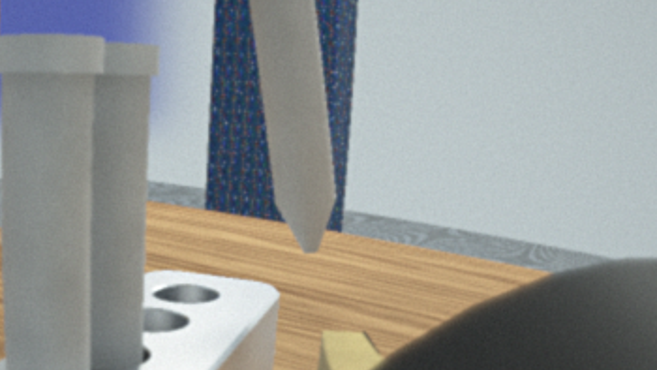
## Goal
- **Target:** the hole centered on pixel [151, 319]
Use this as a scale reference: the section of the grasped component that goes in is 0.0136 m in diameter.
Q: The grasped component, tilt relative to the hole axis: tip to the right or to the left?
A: right
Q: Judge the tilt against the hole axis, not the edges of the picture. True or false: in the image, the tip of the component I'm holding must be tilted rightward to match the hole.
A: False
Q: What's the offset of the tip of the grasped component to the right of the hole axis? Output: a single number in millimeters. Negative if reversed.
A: 34.4
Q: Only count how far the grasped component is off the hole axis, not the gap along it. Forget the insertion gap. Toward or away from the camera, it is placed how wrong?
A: Too far away from the camera
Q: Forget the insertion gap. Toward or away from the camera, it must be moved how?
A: Toward the camera
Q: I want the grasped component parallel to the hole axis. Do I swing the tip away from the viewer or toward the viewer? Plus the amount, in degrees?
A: toward, 6.0°
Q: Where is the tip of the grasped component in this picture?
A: [310, 251]
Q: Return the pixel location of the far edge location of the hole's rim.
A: [155, 308]
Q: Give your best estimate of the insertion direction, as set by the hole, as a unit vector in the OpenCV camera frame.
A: [-0.05, 0.96, 0.28]
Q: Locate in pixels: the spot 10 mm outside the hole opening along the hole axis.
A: [152, 274]
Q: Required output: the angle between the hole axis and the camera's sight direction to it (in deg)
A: 71.3°
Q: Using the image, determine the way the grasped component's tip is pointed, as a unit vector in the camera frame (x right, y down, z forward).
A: [0.14, 0.92, 0.37]
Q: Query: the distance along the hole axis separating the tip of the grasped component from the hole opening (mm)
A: 13.6 mm
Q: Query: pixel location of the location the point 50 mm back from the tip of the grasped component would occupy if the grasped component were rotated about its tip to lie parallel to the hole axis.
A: [325, 30]
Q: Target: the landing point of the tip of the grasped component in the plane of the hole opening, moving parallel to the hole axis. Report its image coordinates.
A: [305, 307]
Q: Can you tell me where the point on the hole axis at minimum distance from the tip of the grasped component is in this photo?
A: [152, 258]
